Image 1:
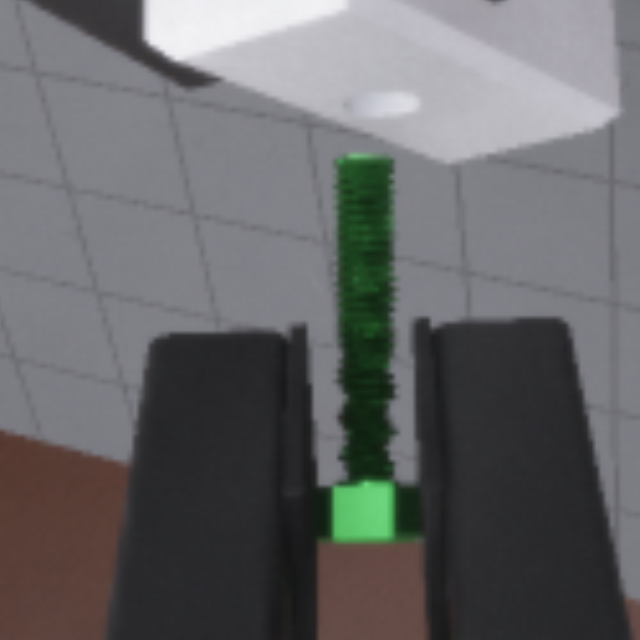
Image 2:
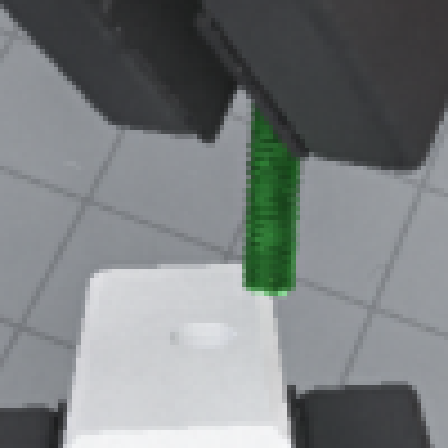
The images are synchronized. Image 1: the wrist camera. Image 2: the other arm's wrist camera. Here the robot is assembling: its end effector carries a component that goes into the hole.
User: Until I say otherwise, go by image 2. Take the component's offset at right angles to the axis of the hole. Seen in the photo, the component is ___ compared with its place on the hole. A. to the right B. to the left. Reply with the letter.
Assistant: A
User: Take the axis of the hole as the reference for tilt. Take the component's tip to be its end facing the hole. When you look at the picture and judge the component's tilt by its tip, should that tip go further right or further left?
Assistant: The tip should go further right.
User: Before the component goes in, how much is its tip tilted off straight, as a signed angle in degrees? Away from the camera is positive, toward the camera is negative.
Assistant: -4°
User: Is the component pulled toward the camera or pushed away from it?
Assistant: pushed
